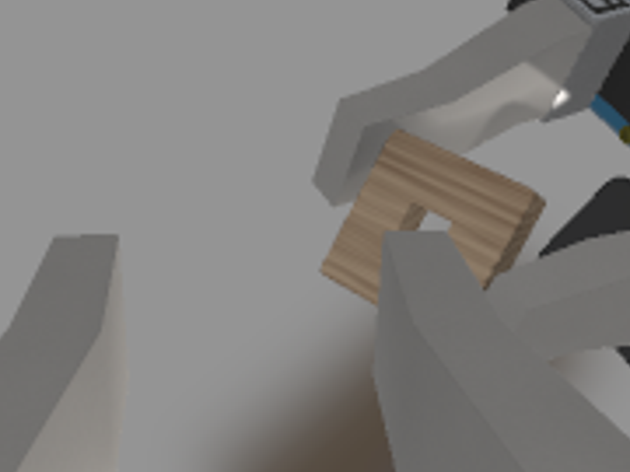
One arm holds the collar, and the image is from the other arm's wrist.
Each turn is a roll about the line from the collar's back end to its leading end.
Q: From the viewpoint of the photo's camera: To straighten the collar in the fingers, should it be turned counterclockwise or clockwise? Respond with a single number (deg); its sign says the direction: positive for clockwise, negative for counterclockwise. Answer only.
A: 20
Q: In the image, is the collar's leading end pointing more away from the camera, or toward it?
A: toward
